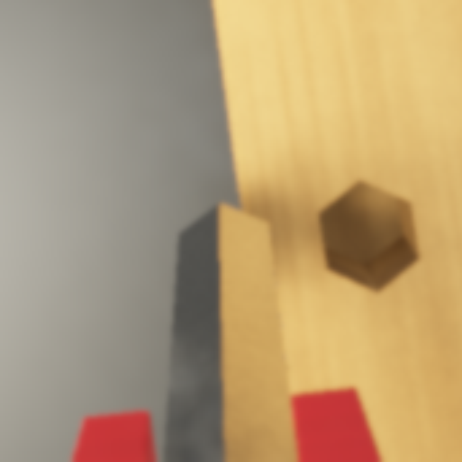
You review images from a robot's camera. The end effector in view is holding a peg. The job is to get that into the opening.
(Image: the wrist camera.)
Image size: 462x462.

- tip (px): [226, 252]
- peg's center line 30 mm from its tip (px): [231, 392]
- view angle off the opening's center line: 12.4 degrees
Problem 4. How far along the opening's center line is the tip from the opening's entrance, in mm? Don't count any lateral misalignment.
Unclear from nearly end-on: about 6 to 23 mm. A side view would settle it.
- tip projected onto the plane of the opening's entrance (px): [228, 237]
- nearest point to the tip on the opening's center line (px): [376, 250]
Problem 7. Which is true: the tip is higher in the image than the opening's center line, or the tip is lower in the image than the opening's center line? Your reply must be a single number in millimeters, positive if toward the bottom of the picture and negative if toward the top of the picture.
1
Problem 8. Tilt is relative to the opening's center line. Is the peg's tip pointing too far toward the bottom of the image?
No
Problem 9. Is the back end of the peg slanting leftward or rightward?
It slants rightward.
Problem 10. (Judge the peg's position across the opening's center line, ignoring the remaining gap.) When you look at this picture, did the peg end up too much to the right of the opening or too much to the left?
left
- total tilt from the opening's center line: 14.5 degrees
